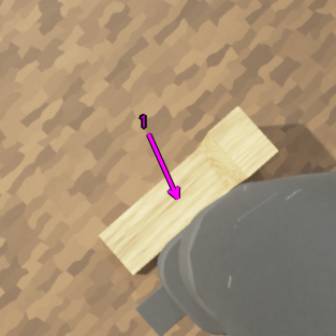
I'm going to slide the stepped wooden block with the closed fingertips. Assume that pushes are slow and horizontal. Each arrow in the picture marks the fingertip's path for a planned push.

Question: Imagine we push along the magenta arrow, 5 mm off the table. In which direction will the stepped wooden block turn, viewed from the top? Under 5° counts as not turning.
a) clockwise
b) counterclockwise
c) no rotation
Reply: b
